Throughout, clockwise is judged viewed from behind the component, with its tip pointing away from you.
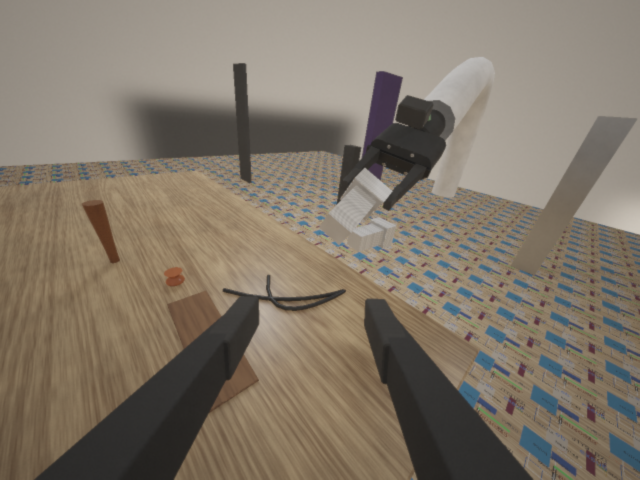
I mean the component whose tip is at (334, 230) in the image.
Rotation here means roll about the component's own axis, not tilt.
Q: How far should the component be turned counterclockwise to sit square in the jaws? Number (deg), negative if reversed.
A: -21
